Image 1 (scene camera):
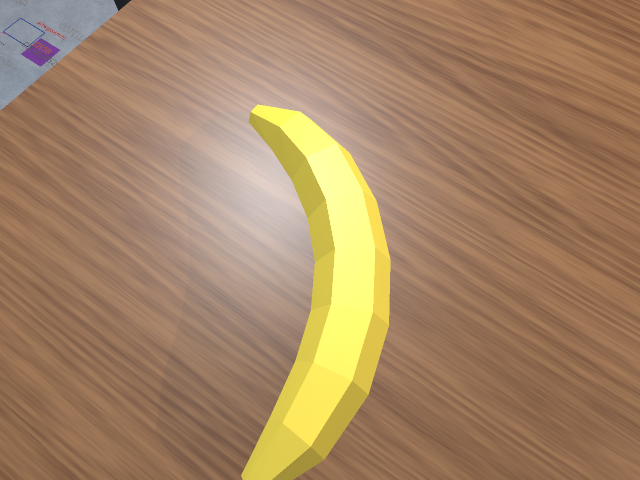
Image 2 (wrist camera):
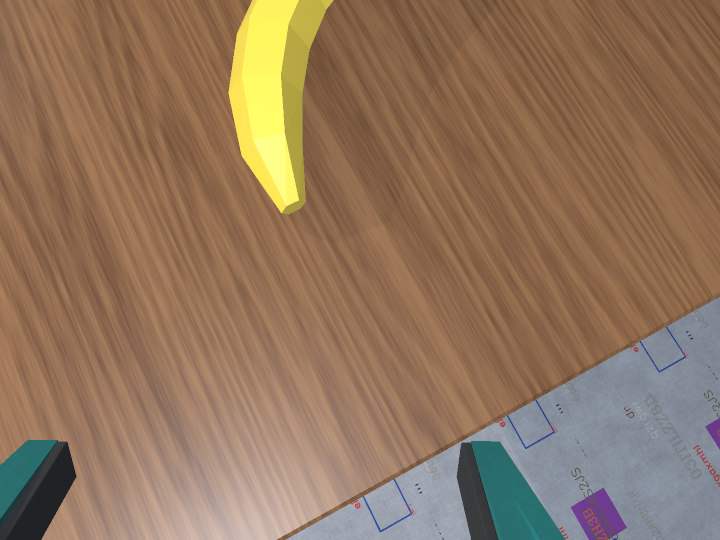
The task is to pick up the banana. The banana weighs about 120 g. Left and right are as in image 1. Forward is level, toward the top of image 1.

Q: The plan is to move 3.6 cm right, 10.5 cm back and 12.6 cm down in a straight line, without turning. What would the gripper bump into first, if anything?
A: Nothing
